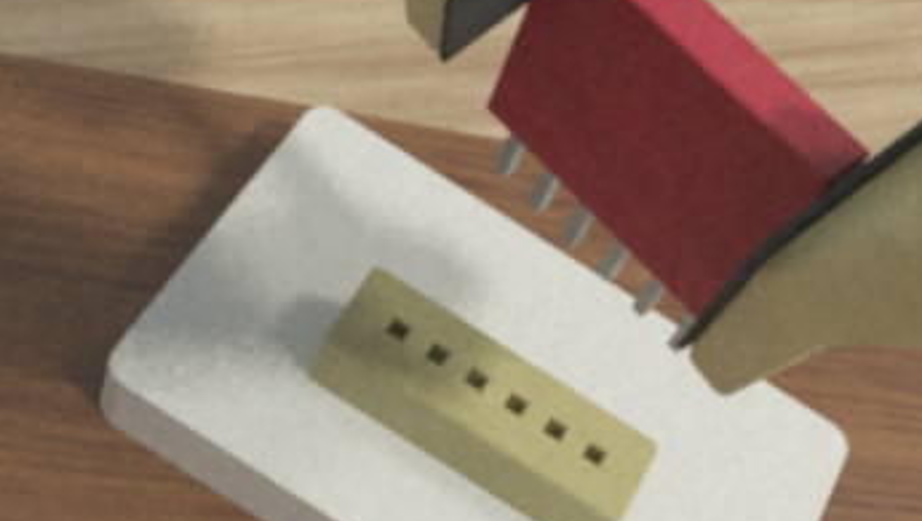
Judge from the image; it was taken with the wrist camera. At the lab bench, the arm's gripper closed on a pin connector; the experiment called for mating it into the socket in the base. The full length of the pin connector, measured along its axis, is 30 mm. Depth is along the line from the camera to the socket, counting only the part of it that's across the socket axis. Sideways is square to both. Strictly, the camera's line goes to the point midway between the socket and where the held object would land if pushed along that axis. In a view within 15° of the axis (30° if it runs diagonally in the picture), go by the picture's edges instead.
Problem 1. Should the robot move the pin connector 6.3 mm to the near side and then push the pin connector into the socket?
No. Tilt the pin connector's rear end 4 deg right, pivoting on its lower end. Turn it 20 deg counterclockwise, as seen from its rear end. Then make that move, and push it straight in.
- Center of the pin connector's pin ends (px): (588, 256)
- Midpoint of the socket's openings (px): (496, 390)
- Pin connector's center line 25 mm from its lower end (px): (688, 79)
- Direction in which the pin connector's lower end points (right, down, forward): [-0.21, 0.46, 0.86]
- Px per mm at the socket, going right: 9.2
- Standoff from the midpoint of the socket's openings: 18.9 mm
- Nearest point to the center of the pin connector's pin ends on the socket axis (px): (562, 297)
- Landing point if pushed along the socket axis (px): (521, 352)
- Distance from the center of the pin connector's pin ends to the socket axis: 6.3 mm
